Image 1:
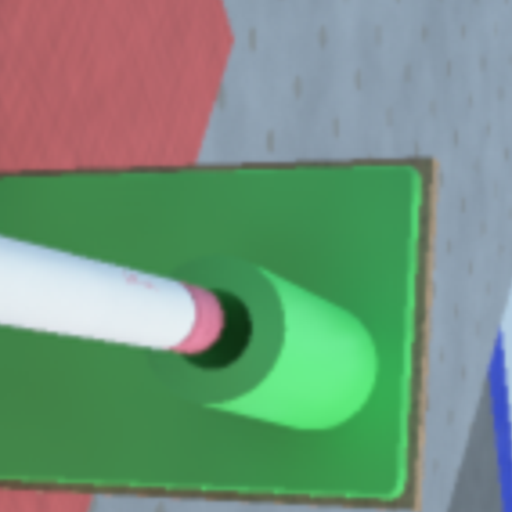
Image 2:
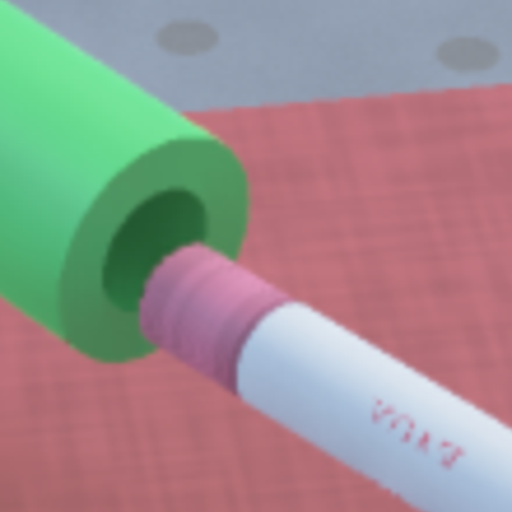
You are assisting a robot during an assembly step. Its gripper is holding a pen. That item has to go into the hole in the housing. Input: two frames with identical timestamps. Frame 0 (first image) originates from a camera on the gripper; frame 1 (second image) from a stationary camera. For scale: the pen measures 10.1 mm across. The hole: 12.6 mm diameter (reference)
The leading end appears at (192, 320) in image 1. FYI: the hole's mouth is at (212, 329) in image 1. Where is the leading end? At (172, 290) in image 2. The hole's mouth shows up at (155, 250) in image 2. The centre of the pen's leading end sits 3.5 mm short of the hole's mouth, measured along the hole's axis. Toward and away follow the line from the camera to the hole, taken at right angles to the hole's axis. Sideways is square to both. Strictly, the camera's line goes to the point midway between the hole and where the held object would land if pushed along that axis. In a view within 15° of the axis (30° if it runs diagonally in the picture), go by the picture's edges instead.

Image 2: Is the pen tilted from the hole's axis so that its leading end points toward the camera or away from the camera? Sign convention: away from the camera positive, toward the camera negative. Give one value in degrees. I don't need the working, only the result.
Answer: -2
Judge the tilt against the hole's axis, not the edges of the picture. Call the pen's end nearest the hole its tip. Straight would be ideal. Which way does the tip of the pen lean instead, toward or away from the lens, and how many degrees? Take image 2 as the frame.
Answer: Toward the lens, 2°
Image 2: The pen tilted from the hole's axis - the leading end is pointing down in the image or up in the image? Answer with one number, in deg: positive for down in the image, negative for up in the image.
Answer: 2
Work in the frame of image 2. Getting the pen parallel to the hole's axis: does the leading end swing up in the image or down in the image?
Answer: Up
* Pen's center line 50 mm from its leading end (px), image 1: (62, 293)
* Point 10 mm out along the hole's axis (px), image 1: (191, 321)
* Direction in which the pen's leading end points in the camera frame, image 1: [0.44, 0.00, 0.90]
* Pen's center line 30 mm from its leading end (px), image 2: (411, 437)
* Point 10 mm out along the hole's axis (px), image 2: (228, 299)
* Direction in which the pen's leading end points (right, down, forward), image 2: [-0.66, -0.40, 0.64]
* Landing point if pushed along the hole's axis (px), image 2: (147, 273)
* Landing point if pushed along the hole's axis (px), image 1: (199, 322)
